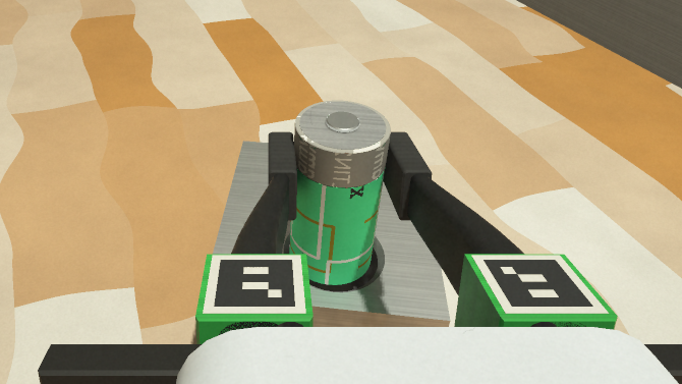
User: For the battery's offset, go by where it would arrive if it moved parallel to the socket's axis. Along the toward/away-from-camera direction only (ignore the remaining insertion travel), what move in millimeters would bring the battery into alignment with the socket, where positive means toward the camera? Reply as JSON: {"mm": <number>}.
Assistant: {"mm": -1.2}

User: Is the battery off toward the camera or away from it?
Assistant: toward

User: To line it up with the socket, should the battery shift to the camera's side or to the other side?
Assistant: the other side

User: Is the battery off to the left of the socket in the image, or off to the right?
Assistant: It's off to the left.
